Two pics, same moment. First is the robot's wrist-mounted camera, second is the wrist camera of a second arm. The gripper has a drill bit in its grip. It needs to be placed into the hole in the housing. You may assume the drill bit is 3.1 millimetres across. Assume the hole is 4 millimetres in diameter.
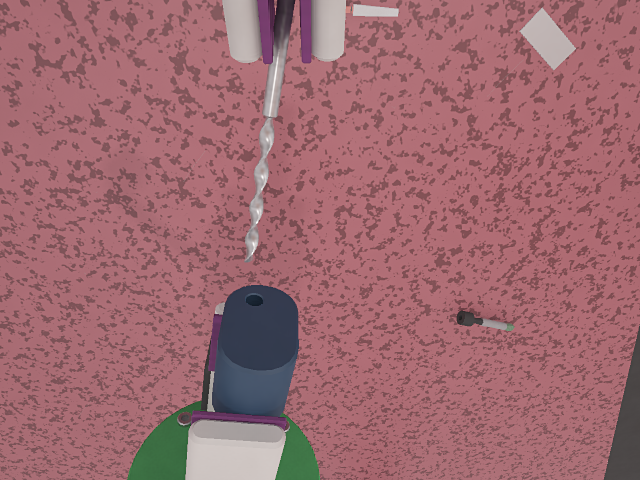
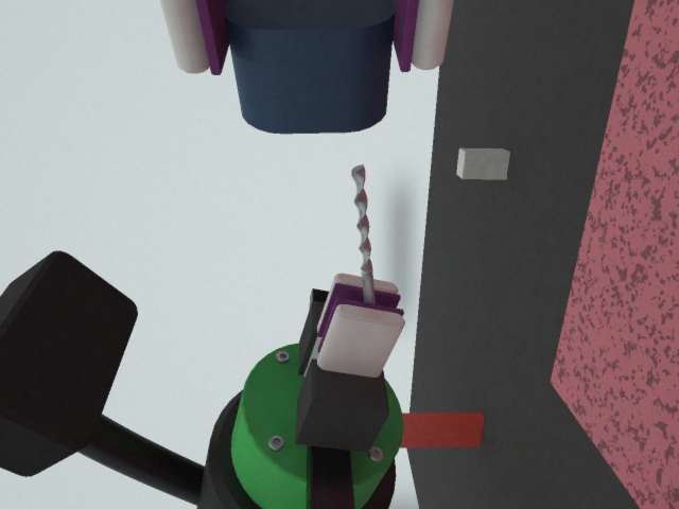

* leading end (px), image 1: (248, 260)
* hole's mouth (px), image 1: (254, 299)
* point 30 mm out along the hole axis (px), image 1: (272, 187)
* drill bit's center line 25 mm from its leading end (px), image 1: (264, 152)
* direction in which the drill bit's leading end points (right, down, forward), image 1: [-0.20, 0.88, 0.44]
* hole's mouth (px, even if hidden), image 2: (354, 114)
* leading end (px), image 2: (357, 168)
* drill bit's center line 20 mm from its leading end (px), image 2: (363, 235)
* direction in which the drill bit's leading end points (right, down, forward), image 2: [-0.10, -0.66, -0.75]
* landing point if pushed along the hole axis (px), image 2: (359, 122)
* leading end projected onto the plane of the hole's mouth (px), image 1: (243, 296)
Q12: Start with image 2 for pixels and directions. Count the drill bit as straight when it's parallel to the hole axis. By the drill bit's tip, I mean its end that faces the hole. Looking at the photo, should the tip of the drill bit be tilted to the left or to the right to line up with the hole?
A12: To the right.
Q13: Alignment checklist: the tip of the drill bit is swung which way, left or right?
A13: left
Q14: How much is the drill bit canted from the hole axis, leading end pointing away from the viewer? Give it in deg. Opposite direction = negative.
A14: -0.7
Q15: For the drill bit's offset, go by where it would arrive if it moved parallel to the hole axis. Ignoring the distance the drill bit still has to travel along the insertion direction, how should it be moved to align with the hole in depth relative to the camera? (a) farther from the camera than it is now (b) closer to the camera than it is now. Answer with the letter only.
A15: a
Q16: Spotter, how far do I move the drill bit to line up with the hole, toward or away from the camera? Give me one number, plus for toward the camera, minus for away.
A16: -2.6 mm
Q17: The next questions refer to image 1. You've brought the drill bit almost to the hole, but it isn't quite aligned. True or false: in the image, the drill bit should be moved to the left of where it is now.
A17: False
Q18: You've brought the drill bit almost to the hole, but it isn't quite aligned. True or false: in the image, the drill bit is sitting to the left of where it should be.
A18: True
